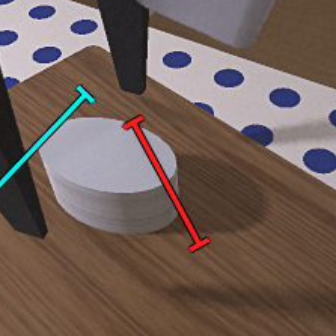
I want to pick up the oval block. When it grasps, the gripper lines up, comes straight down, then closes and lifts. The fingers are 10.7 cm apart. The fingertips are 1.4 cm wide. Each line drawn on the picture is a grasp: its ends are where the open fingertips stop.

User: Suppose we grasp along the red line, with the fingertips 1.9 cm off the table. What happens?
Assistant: It slips out as the fingers close.
